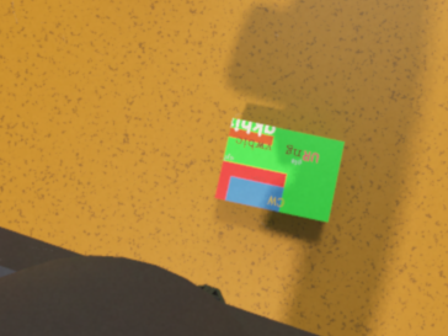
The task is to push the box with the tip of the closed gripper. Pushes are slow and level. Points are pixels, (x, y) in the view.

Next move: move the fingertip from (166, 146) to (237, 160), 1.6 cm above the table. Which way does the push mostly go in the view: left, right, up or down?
right

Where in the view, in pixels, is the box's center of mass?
(281, 169)

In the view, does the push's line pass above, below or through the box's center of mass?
Through it

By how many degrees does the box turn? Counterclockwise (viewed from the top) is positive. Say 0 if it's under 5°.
0
